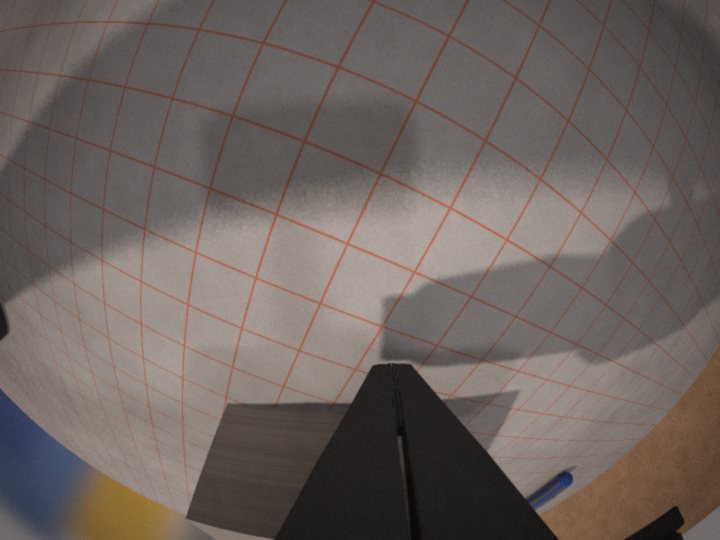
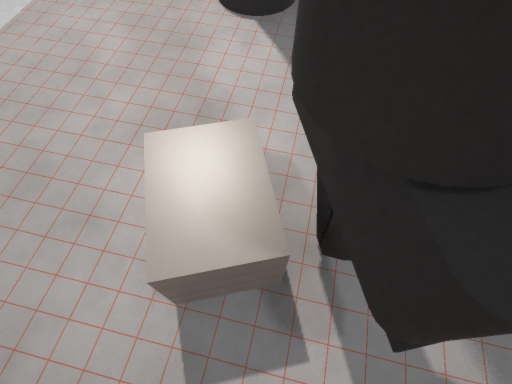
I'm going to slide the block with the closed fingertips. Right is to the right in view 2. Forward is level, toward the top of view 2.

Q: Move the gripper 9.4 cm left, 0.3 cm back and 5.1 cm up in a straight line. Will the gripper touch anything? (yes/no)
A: yes
